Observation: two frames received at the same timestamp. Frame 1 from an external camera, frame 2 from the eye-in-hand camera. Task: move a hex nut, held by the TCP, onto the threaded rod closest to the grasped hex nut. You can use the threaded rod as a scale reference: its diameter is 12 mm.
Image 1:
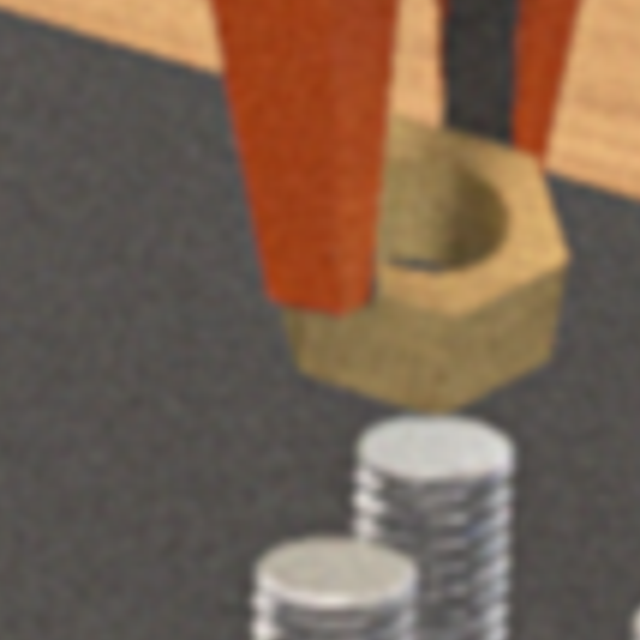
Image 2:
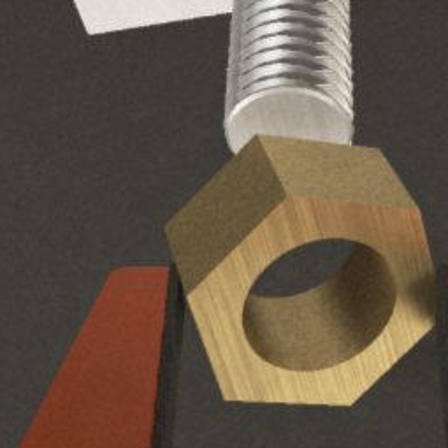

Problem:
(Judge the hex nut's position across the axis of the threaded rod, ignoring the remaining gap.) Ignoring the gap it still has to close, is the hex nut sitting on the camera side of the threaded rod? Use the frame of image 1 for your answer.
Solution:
No
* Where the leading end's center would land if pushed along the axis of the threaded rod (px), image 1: (404, 438)
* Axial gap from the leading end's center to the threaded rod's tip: 9.6 mm
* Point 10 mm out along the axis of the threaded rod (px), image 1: (439, 319)
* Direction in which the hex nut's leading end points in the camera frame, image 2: [-0.27, -0.44, 0.86]
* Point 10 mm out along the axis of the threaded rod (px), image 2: (287, 219)
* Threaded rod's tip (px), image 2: (288, 136)
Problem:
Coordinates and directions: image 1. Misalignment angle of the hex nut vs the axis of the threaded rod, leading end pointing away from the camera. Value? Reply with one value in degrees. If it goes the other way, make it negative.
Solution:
21
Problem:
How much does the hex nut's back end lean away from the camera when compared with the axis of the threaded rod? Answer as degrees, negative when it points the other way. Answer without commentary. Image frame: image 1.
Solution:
-21
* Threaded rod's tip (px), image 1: (435, 445)
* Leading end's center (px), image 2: (287, 236)
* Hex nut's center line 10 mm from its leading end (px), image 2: (319, 305)
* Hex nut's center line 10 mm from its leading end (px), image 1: (425, 216)
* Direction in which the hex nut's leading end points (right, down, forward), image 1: [-0.12, 0.65, 0.75]
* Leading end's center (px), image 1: (408, 317)
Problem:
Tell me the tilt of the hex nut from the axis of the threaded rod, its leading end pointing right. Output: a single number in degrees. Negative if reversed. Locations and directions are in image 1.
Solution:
-6
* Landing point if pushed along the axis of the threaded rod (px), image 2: (288, 156)
